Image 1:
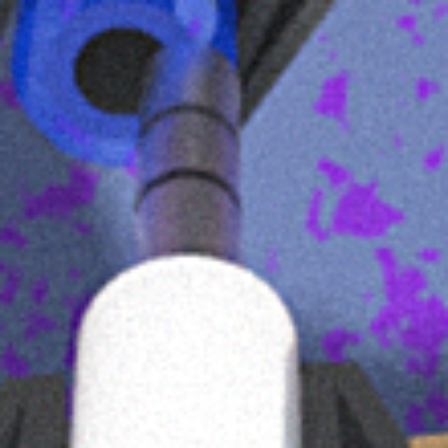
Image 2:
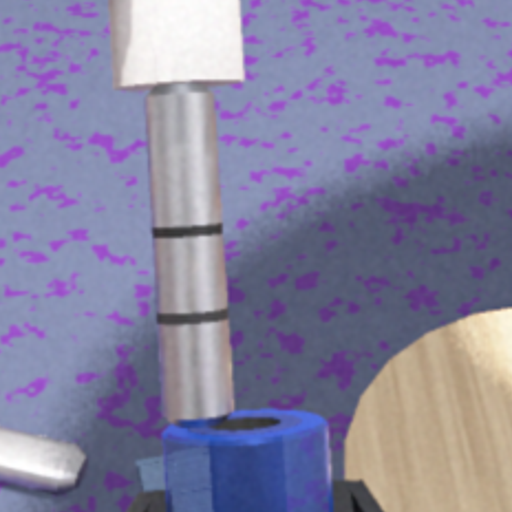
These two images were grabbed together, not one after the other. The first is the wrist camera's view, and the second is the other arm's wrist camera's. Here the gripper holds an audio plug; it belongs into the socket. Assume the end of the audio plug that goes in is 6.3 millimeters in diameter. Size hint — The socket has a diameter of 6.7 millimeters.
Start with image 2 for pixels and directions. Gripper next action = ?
Shift the audio plug 4.0 mm right and 1.4 mm away from the camera. Then slide it straight in.
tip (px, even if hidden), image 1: [189, 78]
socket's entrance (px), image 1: [123, 71]
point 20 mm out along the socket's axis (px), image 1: [113, 240]
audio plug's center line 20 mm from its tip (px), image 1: [187, 248]
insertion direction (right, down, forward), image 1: [0.01, -0.32, 0.95]
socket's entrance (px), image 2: [244, 424]
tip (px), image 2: [198, 423]
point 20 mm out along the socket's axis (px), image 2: [230, 200]
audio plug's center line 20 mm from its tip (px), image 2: [185, 196]
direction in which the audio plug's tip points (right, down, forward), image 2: [0.06, 1.00, -0.07]
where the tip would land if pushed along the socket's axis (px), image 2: [199, 430]
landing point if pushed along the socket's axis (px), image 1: [189, 74]

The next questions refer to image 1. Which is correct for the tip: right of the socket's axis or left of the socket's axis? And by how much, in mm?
right, 4.3 mm

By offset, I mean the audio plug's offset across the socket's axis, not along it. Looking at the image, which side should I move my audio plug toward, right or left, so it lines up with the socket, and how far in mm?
Left, 4.3 mm
